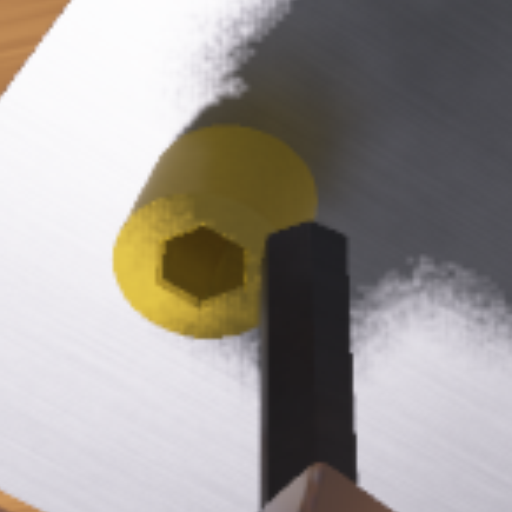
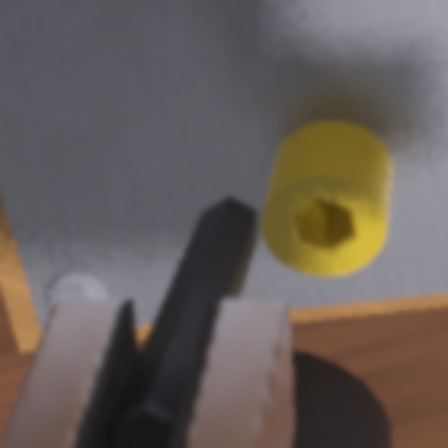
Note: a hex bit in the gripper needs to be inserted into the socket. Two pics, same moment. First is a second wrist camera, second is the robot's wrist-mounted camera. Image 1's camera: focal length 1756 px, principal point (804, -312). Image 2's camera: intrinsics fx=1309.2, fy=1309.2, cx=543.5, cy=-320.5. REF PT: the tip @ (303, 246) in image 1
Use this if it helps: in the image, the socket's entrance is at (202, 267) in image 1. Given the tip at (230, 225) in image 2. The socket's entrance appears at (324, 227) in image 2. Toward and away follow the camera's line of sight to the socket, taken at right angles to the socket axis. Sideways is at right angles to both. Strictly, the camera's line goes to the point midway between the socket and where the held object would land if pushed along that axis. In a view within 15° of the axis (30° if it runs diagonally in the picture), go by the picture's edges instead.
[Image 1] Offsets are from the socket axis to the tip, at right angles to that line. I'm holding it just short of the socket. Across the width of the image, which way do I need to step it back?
To the left.
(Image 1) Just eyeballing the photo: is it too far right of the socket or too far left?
It's too far right.
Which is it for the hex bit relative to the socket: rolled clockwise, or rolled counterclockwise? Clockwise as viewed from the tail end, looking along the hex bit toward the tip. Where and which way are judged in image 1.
Clockwise
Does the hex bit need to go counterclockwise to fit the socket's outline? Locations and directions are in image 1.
Yes
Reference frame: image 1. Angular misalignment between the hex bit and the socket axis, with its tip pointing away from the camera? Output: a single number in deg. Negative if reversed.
-9
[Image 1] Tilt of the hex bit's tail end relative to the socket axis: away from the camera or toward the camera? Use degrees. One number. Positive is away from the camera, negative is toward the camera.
9
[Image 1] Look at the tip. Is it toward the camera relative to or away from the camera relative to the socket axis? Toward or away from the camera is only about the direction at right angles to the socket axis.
Toward
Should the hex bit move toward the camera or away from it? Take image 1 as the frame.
away
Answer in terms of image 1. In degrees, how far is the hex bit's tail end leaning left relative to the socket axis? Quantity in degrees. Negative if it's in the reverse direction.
-17
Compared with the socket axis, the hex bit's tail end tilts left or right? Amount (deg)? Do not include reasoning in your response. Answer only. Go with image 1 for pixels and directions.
Right, 17 degrees
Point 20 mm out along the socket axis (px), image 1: (114, 466)
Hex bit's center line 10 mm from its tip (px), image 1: (305, 362)
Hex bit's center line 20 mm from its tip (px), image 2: (192, 323)
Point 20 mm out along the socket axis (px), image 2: (297, 386)
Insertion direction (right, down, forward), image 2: [-0.04, -0.34, 0.94]
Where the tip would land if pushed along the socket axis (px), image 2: (236, 203)
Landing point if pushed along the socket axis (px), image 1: (313, 219)
